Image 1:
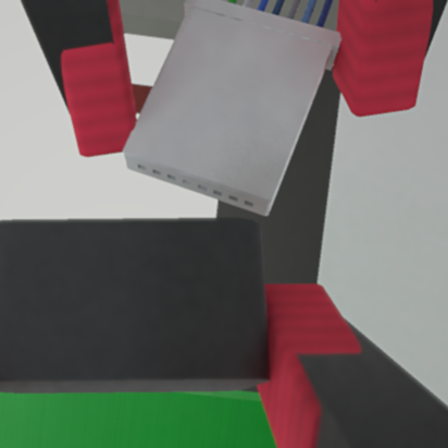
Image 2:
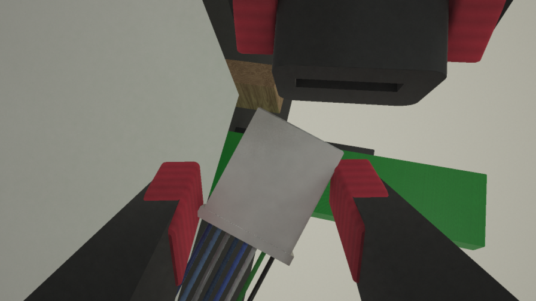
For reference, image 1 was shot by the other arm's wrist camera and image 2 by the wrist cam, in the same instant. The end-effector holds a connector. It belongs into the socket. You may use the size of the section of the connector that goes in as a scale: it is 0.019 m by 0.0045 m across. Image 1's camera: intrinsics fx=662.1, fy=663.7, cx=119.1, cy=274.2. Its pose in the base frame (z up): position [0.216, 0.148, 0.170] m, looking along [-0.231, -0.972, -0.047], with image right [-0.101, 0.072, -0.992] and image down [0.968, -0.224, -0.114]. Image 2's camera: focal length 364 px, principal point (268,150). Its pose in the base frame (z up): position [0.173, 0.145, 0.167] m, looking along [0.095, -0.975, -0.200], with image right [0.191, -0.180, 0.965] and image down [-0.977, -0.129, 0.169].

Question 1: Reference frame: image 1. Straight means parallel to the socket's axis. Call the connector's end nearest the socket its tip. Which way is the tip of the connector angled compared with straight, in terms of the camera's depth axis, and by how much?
Toward the camera, 3°
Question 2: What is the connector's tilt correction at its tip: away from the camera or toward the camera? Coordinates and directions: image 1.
The tip needs 3° away from the camera.
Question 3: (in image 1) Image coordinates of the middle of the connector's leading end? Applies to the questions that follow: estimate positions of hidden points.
(194,185)
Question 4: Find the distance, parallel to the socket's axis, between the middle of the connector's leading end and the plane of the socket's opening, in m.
0.0085 m
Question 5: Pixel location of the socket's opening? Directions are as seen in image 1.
(128,244)
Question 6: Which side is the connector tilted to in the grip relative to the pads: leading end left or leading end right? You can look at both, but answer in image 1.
left
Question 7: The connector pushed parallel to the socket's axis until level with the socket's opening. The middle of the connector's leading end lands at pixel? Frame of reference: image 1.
(196,252)
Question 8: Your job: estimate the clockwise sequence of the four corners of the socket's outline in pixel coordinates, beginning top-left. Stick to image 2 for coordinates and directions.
(294,78), (404,83), (397,92), (295,86)
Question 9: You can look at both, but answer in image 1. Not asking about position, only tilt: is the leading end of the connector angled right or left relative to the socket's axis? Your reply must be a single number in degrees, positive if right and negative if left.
-23
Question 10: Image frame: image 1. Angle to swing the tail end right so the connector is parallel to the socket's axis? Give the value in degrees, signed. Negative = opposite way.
-23
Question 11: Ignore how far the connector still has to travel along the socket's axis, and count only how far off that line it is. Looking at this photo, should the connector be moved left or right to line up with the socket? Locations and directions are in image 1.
It should be moved left.
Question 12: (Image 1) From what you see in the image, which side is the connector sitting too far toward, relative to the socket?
The right
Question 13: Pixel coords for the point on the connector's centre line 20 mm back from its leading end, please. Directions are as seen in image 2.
(253,218)
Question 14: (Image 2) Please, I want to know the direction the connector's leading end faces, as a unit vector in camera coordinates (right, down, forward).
[0.47, -0.88, 0.03]
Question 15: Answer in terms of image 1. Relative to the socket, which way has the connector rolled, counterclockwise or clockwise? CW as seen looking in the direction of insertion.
clockwise
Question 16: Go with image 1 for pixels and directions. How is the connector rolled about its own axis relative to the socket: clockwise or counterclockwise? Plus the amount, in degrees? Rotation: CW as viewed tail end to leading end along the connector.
clockwise, 7°
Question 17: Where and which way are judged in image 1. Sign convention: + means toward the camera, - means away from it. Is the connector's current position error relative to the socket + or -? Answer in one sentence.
The error is -.
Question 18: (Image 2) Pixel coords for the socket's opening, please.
(346,85)
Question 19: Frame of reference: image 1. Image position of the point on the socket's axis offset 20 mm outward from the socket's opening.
(126,84)
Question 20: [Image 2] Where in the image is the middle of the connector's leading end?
(300,130)
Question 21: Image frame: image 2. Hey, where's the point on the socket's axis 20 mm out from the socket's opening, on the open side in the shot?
(340,190)
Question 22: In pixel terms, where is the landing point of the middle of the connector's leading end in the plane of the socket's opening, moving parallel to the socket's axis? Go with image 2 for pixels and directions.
(303,89)
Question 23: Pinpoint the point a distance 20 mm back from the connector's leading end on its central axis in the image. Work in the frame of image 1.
(250,52)
